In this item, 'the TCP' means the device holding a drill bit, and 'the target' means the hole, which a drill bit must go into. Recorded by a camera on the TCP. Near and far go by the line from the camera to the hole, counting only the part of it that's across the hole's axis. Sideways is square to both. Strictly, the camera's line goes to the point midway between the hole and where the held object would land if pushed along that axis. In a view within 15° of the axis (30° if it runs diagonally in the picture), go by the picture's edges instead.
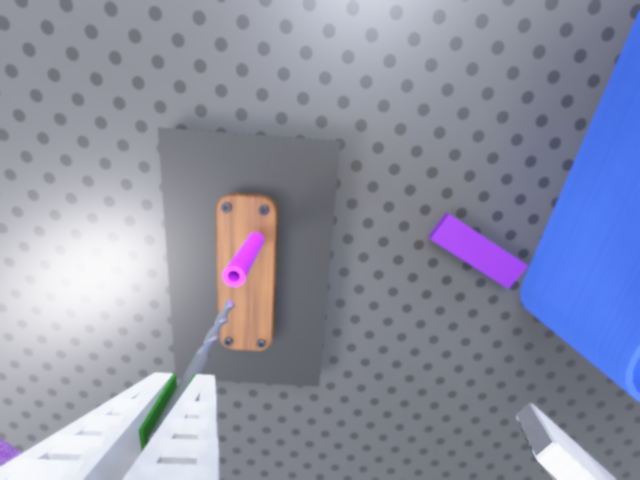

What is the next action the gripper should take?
Move the drill bit 3.6 mm left and 5.5 mm to the near side. Then slide it straight in.
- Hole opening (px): (233, 276)
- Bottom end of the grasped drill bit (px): (231, 303)
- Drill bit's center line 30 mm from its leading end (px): (199, 362)
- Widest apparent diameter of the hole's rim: 13 px
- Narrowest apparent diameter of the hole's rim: 11 px
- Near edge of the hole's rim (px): (236, 271)
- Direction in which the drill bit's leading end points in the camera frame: [0.00, -0.30, 0.95]
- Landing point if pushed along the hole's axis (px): (236, 293)
